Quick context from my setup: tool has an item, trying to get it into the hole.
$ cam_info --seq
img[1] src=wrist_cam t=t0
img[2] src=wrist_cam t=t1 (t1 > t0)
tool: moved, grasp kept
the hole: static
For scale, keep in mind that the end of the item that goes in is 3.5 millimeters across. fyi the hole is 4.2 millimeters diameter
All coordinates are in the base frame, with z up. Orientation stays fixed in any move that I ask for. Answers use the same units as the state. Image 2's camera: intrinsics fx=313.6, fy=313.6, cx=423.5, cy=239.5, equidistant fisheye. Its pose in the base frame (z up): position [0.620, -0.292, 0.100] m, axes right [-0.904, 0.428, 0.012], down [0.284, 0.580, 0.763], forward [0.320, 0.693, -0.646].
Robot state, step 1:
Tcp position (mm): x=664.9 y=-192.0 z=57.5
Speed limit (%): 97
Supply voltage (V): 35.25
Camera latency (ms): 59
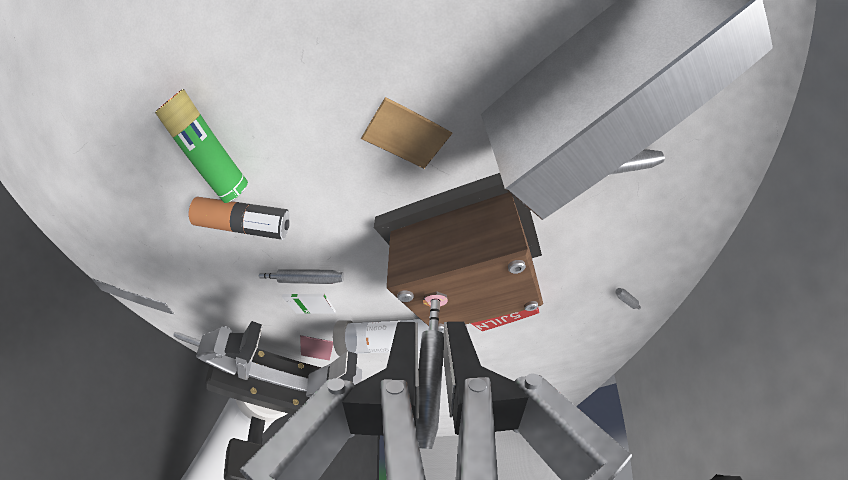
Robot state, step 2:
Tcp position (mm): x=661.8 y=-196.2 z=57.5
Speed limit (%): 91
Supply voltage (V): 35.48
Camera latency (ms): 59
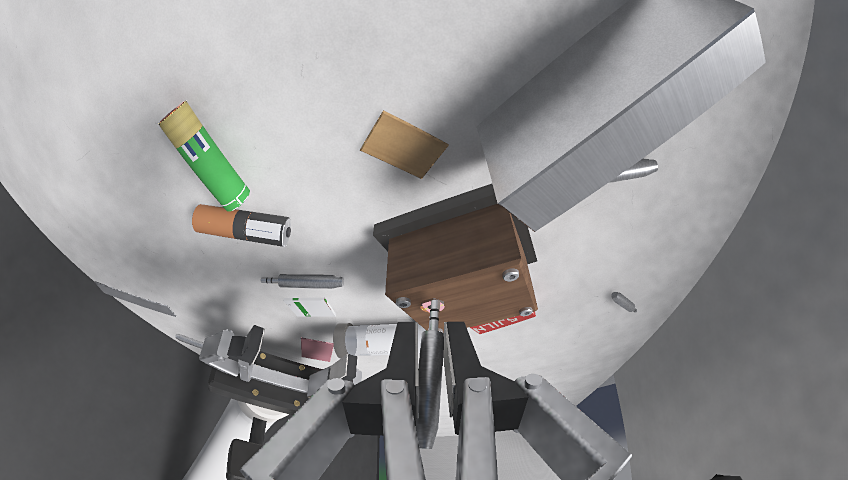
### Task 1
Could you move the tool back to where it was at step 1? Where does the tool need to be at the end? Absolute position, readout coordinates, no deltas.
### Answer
x=664.9 y=-192.0 z=57.5
